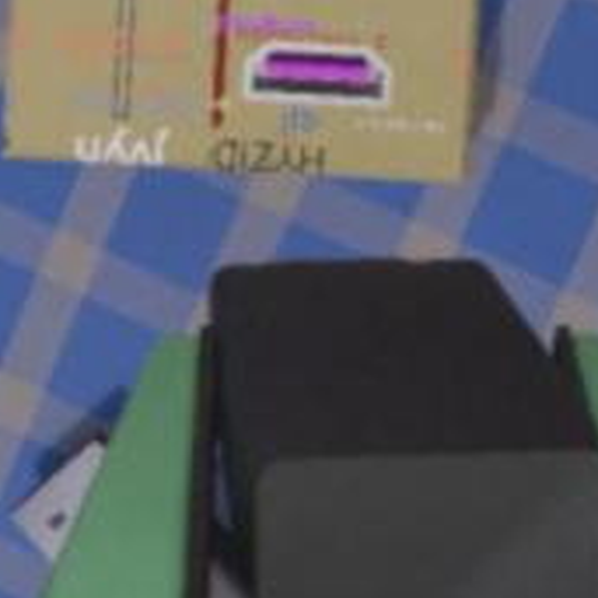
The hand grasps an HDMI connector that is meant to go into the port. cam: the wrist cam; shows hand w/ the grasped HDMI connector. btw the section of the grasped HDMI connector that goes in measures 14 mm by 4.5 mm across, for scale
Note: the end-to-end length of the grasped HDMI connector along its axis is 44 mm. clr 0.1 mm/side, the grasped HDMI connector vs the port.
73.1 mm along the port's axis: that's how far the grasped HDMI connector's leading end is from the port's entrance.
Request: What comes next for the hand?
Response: Tilt the HDMI connector's back end 5 degrees to the left, pivoting on its leading end. Turn it 3 degrees clockwise, as seen from its back end. Shift the HDMI connector 1 mm toward the top of the picture. Then guide it straight in.
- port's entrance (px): (317, 73)
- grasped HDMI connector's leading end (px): (334, 288)
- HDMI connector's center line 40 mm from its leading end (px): (424, 509)
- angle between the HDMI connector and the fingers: 19 degrees
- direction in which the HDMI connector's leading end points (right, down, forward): [-0.08, -0.05, 1.00]
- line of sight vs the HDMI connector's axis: 17 degrees
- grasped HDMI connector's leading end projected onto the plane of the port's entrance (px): (314, 85)
